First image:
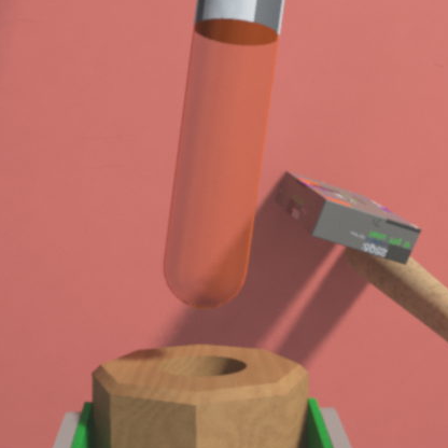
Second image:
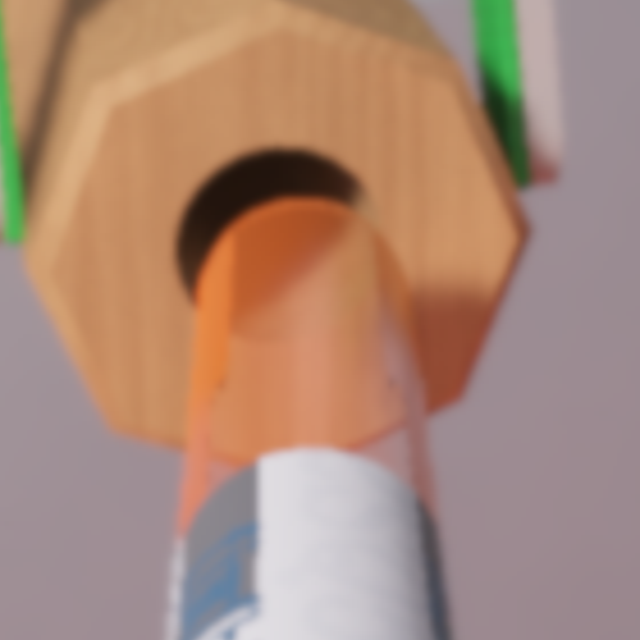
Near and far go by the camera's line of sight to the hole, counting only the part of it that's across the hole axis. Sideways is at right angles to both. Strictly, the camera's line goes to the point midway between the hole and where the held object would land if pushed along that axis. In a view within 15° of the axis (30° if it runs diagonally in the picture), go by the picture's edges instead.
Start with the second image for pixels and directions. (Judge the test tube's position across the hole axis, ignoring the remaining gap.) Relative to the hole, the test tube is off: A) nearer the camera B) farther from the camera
A
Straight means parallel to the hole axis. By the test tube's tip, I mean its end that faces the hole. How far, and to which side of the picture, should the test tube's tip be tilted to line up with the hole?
8° to the left
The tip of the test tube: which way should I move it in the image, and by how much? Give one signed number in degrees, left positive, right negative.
8°
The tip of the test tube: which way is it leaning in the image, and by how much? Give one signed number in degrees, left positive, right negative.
-8°
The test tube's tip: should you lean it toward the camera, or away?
toward
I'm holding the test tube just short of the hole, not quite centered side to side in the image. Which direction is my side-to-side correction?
Leftward.
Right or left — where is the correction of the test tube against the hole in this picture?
Left
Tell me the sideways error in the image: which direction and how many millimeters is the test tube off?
Right, 1.2 mm
